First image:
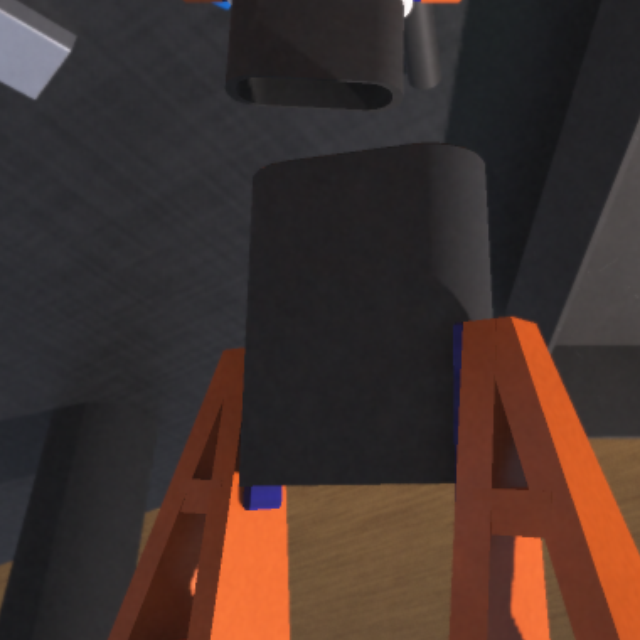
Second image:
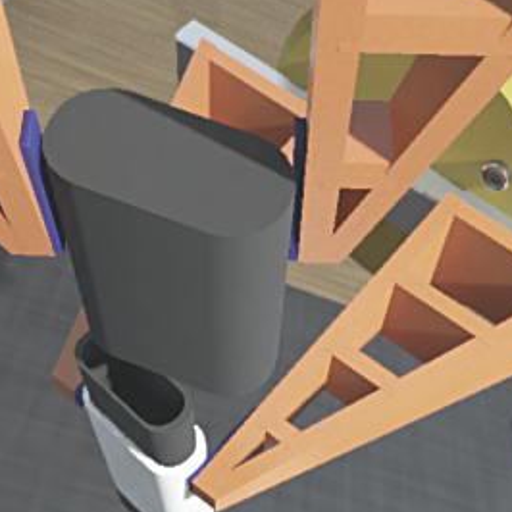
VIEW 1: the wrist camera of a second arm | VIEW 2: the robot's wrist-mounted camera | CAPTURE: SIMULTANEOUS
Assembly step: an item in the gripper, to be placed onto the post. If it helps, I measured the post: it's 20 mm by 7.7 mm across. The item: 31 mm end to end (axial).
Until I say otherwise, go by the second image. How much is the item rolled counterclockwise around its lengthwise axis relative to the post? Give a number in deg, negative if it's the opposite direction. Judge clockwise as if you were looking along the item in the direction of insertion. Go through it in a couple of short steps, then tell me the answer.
Across its leading end, its midline runs from (95, 303) to (272, 371)
Matched to the post, that would run from (117, 277) to (251, 399)
So it's rolled about 23° counterclockwise
Answer: 23
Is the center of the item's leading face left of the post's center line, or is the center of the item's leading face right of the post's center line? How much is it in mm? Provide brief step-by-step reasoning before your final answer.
Leading end at (182, 337), post at (132, 378)
Gap along the axis ≈ 11.2 mm
Pushed straight on, it lands at (189, 381)
Its miss has a component of 54.9 px right
Scale that way ≈ 7.3 px/mm
Offset = 54.9 / 7.3 = 7.5 mm
Answer: Right, 7.5 mm
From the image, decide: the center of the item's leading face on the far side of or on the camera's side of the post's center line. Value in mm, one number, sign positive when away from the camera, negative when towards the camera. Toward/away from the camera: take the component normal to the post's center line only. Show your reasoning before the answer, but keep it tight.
The second image: leading end at (182, 337), post at (132, 378)
The first image: leading end at (367, 173), post at (315, 94)
Let g be the gap along the axis, d the offset away from the second image's camera, and s the offset to the right in the second image
s ≈ 7.5 mm
In the second image it looks 3.5 mm out along the axis: 0.5 g + 0.86 d - 0.05 s = 3.5
In the first image it looks 7.7 mm out along the axis: 0.9 g - 0.23 d - 0.38 s = 7.7
Solving: g = 11.2 mm, d = -2.0 mm
Answer: -2.0
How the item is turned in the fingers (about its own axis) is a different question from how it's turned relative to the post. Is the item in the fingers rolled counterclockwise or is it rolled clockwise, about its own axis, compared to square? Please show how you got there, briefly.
Across its leading end, its midline runs from (95, 303) to (272, 371)
Square in the fingers, that would run from (85, 332) to (279, 341)
So it's rolled about 21° clockwise
Answer: Clockwise
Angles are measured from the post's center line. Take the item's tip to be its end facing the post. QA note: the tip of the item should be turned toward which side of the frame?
Right
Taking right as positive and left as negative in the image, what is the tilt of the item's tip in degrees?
-2°
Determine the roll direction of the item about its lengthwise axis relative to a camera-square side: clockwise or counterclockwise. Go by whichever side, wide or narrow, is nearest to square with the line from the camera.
Clockwise
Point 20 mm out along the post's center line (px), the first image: (307, 266)
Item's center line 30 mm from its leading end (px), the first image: (367, 477)
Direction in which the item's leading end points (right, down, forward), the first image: [-0.02, -0.95, 0.30]
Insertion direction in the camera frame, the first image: [0.01, -0.96, 0.28]
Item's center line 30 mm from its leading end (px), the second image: (168, 164)
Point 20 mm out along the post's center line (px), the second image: (110, 292)
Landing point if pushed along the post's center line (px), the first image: (369, 75)
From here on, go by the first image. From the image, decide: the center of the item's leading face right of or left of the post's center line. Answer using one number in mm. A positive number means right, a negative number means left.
5.9
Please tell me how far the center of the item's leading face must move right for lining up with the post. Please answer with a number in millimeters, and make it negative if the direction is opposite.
-5.9
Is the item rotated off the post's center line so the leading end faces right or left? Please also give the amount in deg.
Left, 1°
